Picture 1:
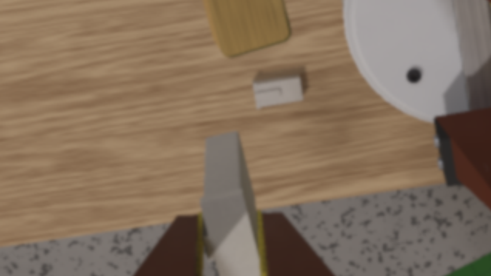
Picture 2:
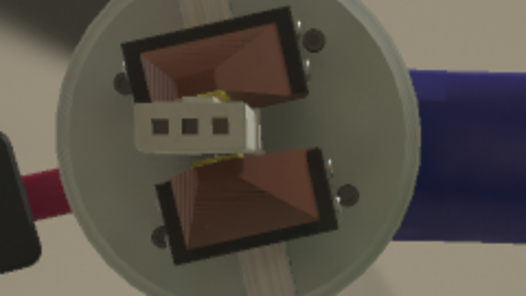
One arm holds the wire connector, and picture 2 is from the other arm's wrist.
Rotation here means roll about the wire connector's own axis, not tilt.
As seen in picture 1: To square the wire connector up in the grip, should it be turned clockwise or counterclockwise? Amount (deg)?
clockwise, 12 degrees
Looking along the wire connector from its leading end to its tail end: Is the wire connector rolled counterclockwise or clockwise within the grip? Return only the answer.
clockwise
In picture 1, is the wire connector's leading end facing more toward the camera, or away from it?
away
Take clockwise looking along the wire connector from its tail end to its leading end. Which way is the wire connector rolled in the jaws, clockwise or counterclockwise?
counterclockwise
